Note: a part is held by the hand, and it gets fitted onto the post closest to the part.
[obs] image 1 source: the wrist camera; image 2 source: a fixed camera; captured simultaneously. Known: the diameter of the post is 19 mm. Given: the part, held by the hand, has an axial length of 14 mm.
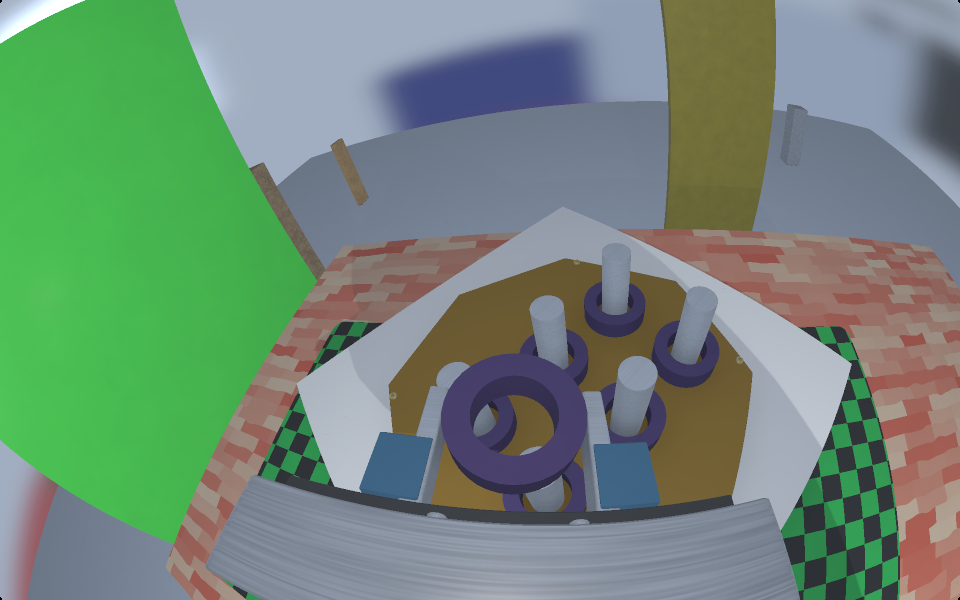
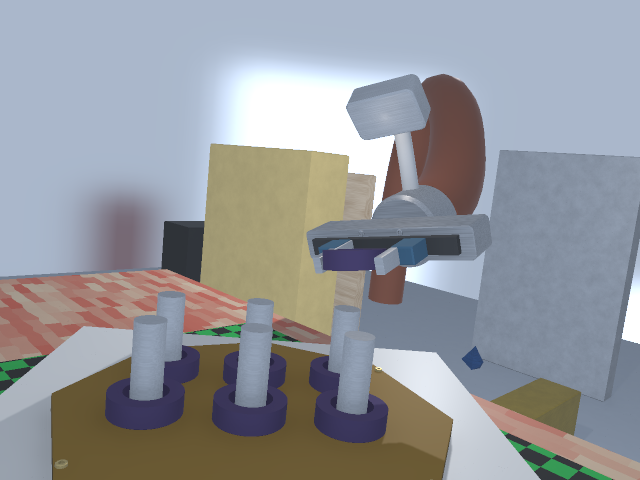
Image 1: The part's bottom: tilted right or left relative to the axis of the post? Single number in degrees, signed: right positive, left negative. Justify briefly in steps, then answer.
Bottom at (513, 430)
10 mm back along its center line: (514, 418)
If it were straight, that would be at (508, 417)
The difference has a component of 5.0 px right
At about 3.19 px/mm, that's 5.0 / 3.19 = 1.6 mm
Its top leans asin(1.6 / 10) = 9° that way, so its bottom points left
So: -9

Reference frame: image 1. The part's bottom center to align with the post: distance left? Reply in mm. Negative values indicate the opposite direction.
-3.3

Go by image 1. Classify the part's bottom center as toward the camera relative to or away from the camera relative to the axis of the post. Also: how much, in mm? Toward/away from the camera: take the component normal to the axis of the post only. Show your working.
Image 1: bottom at (513, 430), post at (537, 467)
Image 2: bottom at (354, 268), post at (347, 308)
Let g be the gap along the axis, d the offset away from image 1's camera, and s the offset to the right in image 1
s ≈ -3.3 mm
In image 1 it looks 14.8 mm out along the axis: 0.32 g + 0.95 d + 0.03 s = 14.8
In image 2 it looks 28.4 mm out along the axis: 0.97 g - 0.24 d + 0.05 s = 28.4
Solving: g = 30.8 mm, d = 5.3 mm
So: away, 5.3 mm

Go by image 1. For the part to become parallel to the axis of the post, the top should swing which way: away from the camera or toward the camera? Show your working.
Bottom at (513, 430)
10 mm back along its center line: (514, 418)
If it were straight, that would be at (508, 417)
The difference has a component of 2.3 px toward the camera
At about 2.77 px/mm, that's 2.3 / 2.77 = 0.8 mm
Its top leans asin(0.8 / 10) = 5° that way, so its bottom points away from the camera
So: away
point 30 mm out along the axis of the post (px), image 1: (528, 441)
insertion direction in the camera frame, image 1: [0.24, 0.70, 0.68]
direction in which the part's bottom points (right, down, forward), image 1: [0.06, 0.69, 0.72]
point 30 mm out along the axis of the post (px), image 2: (352, 268)
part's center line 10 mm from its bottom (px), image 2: (354, 254)
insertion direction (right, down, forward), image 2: [-0.10, 0.99, 0.13]
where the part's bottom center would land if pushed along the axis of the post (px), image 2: (350, 311)
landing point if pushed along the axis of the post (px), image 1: (525, 459)
